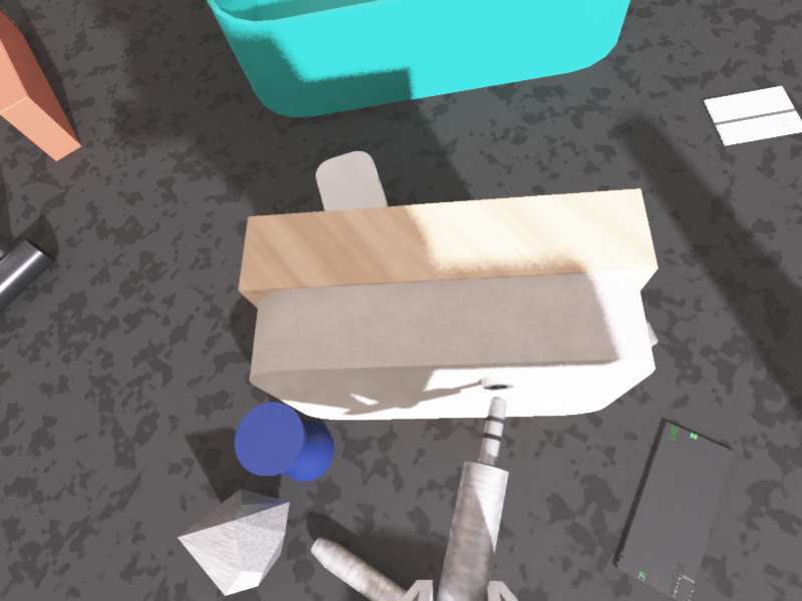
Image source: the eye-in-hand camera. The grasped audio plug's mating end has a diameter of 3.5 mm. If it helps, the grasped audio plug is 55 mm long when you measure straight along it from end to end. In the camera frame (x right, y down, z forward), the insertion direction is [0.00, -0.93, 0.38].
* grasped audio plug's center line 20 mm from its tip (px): (480, 498)
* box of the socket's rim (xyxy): [489, 384, 507, 388]
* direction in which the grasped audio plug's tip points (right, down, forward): [0.25, -0.91, 0.33]

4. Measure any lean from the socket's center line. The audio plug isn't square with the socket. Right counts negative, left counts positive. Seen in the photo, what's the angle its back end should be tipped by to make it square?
-15°

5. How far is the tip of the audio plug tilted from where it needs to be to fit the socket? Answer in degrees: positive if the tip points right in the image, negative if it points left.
+15°
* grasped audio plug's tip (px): (499, 398)
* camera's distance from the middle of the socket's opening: 10.9 cm
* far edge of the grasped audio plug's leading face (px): (499, 399)
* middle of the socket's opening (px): (498, 386)
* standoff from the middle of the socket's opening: 2 mm
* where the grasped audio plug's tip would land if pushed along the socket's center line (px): (498, 386)
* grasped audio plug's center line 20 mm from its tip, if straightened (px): (507, 501)
